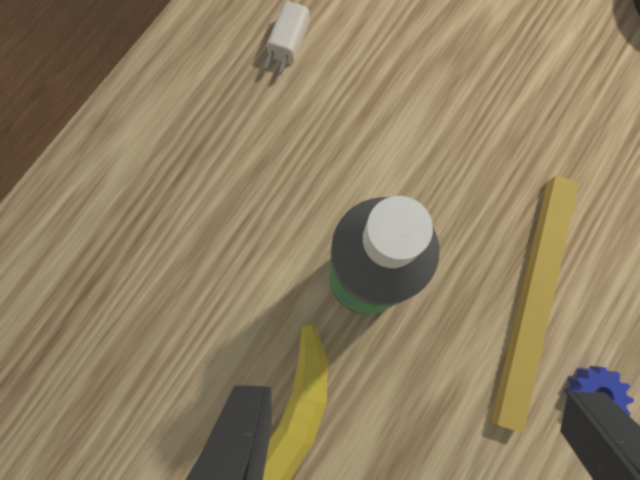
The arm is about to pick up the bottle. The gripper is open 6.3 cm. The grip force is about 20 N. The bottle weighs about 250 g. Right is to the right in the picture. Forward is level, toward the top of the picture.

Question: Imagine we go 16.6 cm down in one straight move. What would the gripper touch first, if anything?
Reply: Nothing
